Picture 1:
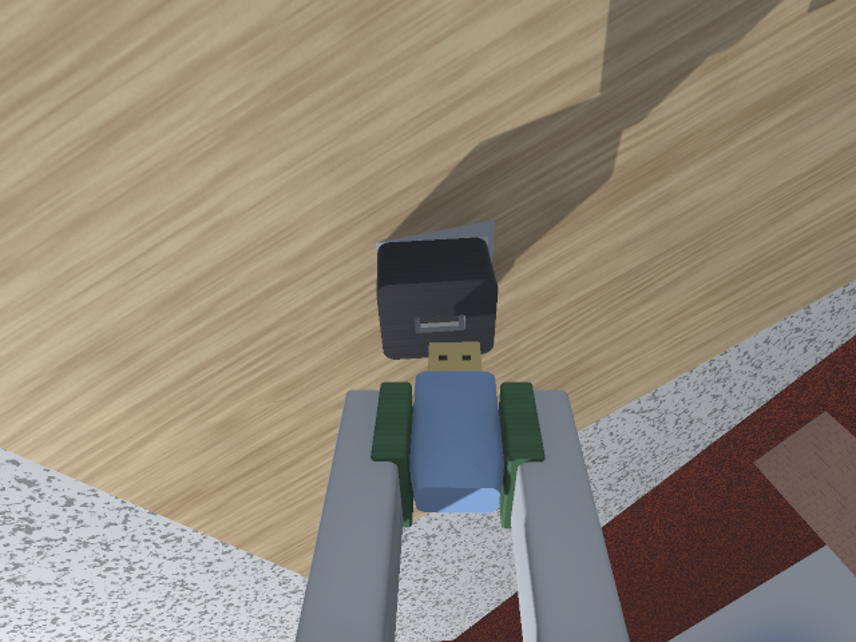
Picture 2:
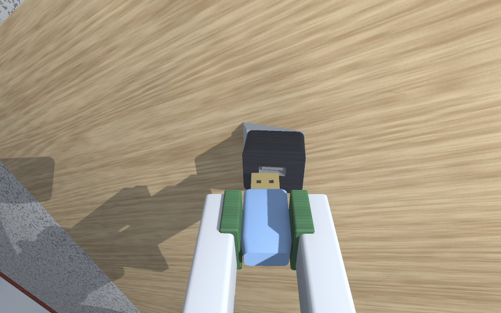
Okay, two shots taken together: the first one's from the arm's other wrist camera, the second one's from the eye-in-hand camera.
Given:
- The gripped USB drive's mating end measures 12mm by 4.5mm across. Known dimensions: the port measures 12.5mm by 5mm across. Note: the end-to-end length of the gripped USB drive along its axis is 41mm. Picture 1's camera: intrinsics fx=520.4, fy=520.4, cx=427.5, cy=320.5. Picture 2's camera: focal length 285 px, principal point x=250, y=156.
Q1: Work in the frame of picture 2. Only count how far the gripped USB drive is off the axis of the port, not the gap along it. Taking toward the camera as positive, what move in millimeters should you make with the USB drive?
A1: -1.9 mm
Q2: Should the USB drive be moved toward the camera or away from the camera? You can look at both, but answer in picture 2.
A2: away from the camera
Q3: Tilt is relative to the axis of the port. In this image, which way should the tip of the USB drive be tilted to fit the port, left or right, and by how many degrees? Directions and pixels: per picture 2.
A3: Right, 5 degrees
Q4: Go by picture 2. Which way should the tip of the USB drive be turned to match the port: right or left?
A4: Right
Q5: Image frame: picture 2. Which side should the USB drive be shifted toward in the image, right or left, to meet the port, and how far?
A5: Right, 3.1 mm
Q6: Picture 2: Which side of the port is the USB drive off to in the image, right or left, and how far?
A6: Left, 3.1 mm
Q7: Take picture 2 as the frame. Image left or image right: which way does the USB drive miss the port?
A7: Image left
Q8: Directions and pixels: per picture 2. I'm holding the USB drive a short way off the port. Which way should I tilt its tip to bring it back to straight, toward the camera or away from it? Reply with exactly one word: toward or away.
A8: away
